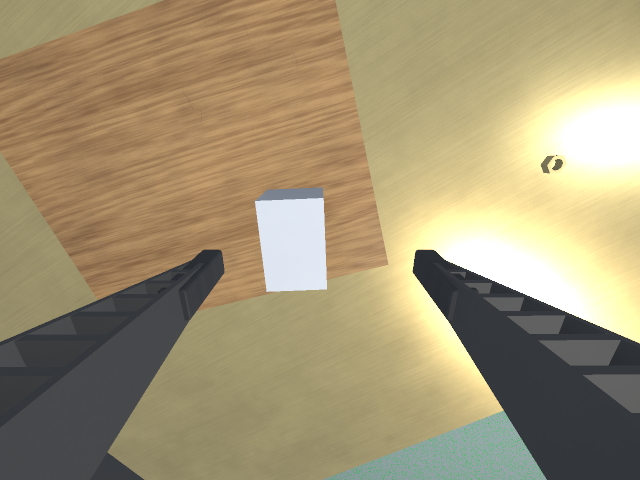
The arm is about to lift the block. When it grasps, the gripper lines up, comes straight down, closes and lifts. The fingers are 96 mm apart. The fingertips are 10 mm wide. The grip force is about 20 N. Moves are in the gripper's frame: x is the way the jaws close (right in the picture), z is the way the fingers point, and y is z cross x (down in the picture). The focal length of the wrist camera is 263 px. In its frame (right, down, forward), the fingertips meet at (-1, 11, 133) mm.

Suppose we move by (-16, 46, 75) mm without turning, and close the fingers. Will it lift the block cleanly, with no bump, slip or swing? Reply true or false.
true

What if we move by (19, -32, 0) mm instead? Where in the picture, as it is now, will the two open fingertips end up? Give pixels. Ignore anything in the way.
(255, 198) and (462, 198)

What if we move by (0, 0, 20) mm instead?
(235, 246) and (401, 246)
